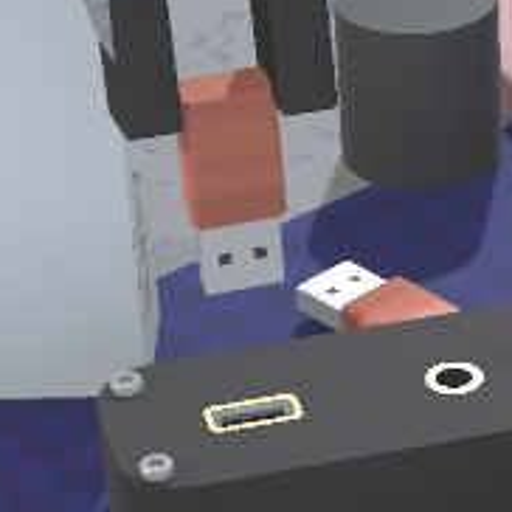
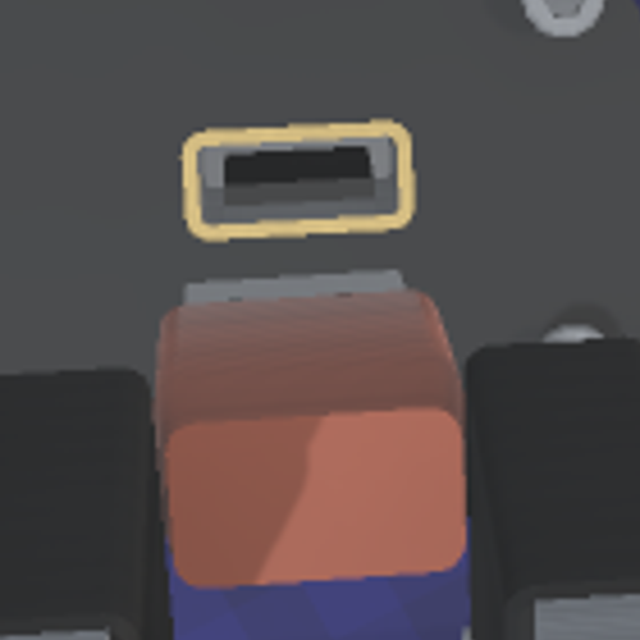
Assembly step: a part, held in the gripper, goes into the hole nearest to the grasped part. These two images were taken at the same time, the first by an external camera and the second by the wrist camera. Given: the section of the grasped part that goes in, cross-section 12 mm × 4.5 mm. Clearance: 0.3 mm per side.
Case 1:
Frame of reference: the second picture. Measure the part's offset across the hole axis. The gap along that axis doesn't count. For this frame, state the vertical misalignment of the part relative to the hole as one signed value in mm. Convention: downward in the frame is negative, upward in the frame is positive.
-3.5 mm
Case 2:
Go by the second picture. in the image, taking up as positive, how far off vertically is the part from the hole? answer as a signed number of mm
-3.5 mm
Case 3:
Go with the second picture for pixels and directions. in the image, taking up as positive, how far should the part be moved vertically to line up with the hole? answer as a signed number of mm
+3.5 mm
